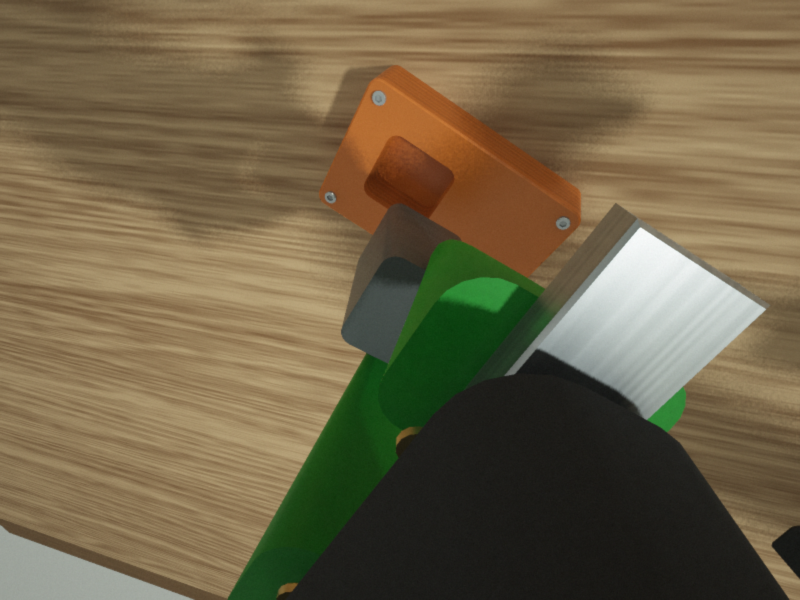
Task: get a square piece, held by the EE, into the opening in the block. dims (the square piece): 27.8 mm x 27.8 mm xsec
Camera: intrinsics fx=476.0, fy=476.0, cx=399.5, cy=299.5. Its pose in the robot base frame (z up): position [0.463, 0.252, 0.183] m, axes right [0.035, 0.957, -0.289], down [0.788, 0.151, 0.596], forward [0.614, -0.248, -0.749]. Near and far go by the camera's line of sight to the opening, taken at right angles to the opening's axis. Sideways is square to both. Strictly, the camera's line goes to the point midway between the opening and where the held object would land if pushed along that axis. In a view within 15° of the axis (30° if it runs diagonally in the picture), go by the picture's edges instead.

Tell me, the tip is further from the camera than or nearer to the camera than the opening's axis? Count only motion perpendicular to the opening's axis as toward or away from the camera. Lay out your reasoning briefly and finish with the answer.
Tip at (409,254), opening at (407,183)
Gap along the axis ≈ 32.5 mm
Pushed straight in, it lands at (432,210)
Its miss has a component of 9.9 px further from the camera
Scale that way ≈ 2.33 px/mm
Offset = 9.9 / 2.33 = 4.2 mm
Answer: Further
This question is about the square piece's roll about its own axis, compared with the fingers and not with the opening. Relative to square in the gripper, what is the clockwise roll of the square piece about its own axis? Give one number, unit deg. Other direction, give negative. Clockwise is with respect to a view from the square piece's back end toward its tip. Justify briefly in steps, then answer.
Across its tip, its midline runs from (373,234) to (444,274)
Square in the fingers, that would run from (373,234) to (444,274)
So it's rolled about 0°
Answer: 0
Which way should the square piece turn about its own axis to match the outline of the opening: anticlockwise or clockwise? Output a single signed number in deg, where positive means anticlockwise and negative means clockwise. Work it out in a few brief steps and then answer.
Across its tip, its midline runs from (373,234) to (444,274)
Matched to the opening, that would run from (373,234) to (444,274)
So it's rolled about 0°
Answer: 0
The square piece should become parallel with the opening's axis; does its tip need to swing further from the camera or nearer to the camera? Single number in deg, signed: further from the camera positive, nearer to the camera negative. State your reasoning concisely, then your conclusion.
Tip at (409,254)
30 mm back along its center line: (409,294)
If it were straight, that would be at (380,309)
The difference has a component of 23.3 px nearer to the camera
At about 2.64 px/mm, that's 23.3 / 2.64 = 8.8 mm
Its back end leans asin(8.8 / 30) = 17° that way, so its tip points further from the camera
Answer: -17
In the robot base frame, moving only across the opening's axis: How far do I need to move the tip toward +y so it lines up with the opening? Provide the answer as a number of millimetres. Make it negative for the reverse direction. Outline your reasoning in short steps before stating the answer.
Move to the right ≈ -13.4 mm, along [0.48, 0.88, 0.00]
Move further from the camera ≈ -4.2 mm, along [0.88, -0.48, 0.00]
y: -13.4 × 0.88 + -4.2 × -0.48 = -9.8 mm
Answer: -9.8
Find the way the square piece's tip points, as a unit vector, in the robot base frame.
[0.19, -0.27, -0.94]
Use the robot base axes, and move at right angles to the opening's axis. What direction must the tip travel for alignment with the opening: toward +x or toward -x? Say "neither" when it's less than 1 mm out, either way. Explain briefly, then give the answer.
Move to the right ≈ -13.4 mm, along [0.48, 0.88, 0.00]
Move further from the camera ≈ -4.2 mm, along [0.88, -0.48, 0.00]
x: -13.4 × 0.48 + -4.2 × 0.88 = -10.1 mm
Answer: -x
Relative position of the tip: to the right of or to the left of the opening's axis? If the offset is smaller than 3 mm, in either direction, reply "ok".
Right
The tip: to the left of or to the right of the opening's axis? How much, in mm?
13.4 mm right
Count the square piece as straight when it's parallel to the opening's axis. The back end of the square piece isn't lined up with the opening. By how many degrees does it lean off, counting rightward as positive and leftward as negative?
+9°
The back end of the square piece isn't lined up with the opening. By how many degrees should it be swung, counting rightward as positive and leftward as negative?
-9°
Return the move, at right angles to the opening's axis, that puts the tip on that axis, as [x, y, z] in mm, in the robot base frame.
[-10.1, -9.8, 0.0]
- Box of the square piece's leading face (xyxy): [353, 198, 467, 305]
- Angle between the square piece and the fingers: 0 degrees
